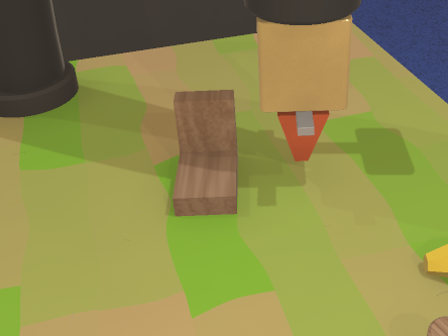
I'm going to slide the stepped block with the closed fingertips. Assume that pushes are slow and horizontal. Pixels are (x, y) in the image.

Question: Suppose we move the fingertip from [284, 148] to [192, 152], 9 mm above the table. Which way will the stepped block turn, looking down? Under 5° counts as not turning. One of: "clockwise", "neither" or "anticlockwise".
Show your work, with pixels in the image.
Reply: In the image, it goes mostly left.
The center of mass is at [207, 155]. Projected to the push's height, it's at [208, 166].
The push's line passes above the center of mass.
Pushing left, above the center of mass, turns it counterclockwise.
Answer: anticlockwise
